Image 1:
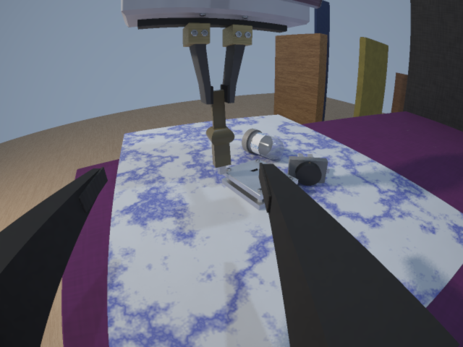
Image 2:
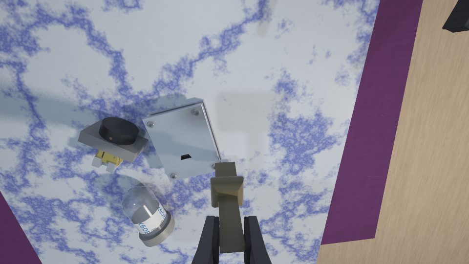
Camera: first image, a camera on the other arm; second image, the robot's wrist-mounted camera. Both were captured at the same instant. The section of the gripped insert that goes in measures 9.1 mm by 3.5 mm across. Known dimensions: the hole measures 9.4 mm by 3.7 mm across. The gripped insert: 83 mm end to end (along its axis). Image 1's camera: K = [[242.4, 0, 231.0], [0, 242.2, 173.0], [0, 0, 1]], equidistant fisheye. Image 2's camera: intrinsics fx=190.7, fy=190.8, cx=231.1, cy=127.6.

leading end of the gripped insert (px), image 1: (222, 173)
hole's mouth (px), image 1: (254, 170)
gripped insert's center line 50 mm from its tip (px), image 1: (219, 126)
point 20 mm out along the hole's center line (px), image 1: (255, 152)
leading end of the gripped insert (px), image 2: (224, 161)
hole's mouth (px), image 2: (185, 156)
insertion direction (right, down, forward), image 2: [-0.03, -0.38, 0.93]
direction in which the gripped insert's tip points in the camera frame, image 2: [-0.08, -0.32, 0.94]
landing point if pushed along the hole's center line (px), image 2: (224, 160)
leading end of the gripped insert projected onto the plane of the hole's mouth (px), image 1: (222, 173)
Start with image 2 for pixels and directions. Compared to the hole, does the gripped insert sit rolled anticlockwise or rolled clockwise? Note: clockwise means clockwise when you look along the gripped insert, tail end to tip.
clockwise
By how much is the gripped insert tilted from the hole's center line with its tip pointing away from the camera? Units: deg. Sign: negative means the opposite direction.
4
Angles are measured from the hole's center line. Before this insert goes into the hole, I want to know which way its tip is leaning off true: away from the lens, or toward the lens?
Away from the lens
